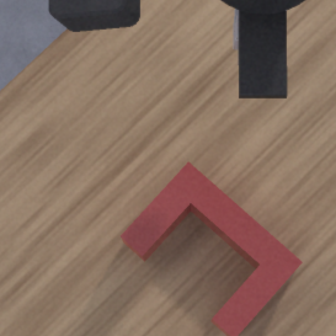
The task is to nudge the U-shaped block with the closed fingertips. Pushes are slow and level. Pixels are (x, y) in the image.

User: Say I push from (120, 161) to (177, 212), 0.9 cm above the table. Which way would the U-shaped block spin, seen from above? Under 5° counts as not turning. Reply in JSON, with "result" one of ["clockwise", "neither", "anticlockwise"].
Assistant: {"result": "neither"}
